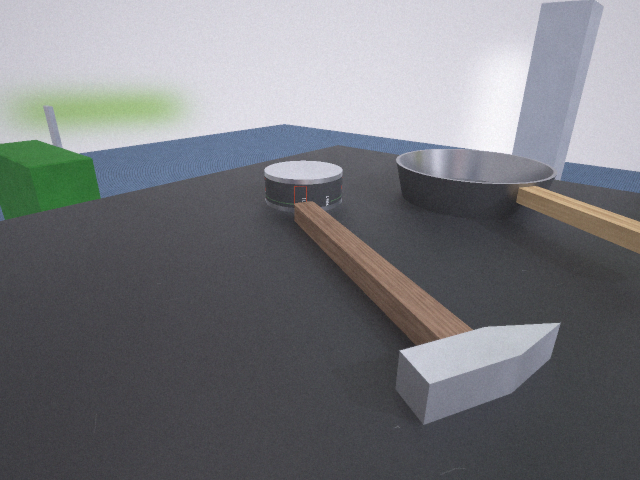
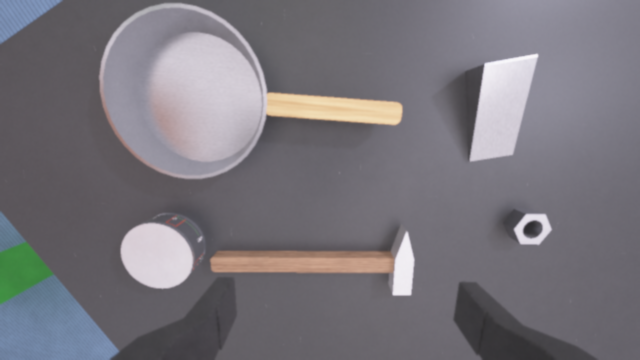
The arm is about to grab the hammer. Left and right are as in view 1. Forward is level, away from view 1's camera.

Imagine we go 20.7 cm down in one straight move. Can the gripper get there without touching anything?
Yes.
